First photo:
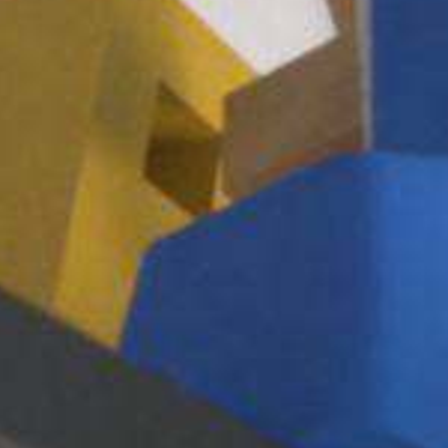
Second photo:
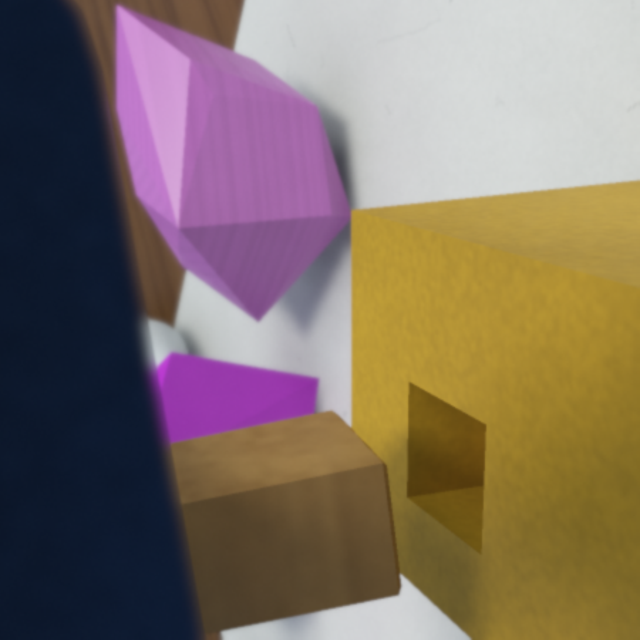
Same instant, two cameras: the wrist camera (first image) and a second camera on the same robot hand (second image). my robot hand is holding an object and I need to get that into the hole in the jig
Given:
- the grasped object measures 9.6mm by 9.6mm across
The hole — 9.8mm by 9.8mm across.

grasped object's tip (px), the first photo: [257, 172]
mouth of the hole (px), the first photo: [184, 155]
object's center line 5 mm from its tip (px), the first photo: [305, 149]
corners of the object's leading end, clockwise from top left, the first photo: [219, 97], [293, 151], [295, 248], [217, 195]
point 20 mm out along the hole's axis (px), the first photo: [389, 102]
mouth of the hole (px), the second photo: [443, 464]
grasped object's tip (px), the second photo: [369, 496]
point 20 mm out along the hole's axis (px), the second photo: [185, 502]
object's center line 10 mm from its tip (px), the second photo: [228, 525]
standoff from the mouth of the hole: 7.8 mm
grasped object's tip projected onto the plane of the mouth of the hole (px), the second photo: [471, 481]
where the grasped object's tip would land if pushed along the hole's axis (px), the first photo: [179, 191]
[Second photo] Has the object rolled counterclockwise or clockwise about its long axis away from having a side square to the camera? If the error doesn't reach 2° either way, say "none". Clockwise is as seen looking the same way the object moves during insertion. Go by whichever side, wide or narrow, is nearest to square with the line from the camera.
clockwise
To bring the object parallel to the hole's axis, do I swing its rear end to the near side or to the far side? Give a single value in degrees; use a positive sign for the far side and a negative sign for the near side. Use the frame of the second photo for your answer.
-10
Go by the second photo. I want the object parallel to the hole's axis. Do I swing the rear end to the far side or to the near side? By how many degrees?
near side, 10°
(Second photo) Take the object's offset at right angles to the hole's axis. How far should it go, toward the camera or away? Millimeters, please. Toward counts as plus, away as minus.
-3.2 mm
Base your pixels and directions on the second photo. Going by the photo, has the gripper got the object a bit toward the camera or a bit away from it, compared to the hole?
A bit toward the camera, 3.2 mm.
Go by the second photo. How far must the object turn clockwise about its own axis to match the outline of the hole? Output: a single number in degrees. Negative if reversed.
0
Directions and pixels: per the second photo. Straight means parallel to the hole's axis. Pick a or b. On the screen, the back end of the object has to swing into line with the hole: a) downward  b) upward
b
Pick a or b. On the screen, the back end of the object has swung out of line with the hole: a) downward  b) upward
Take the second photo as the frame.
a
